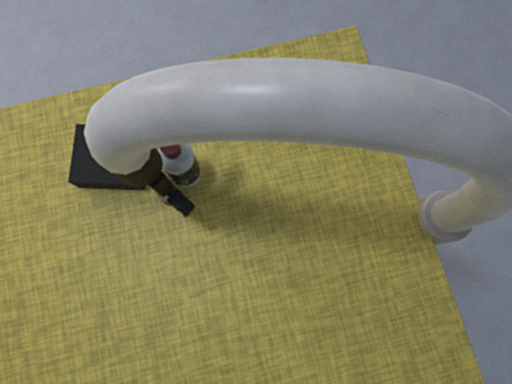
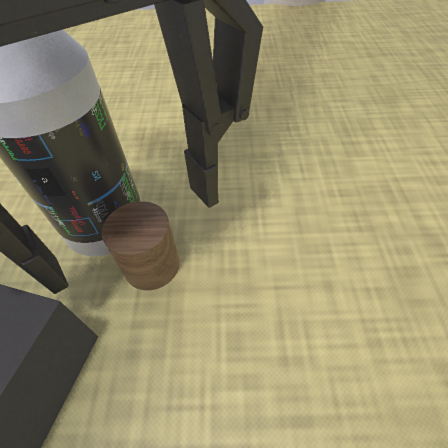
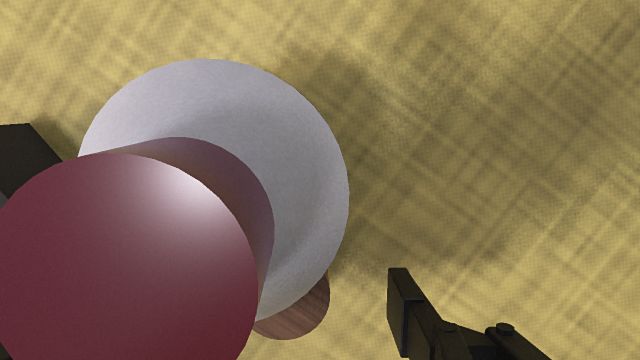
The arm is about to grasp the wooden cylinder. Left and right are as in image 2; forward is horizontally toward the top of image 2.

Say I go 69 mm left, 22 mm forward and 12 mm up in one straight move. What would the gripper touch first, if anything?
The bottle
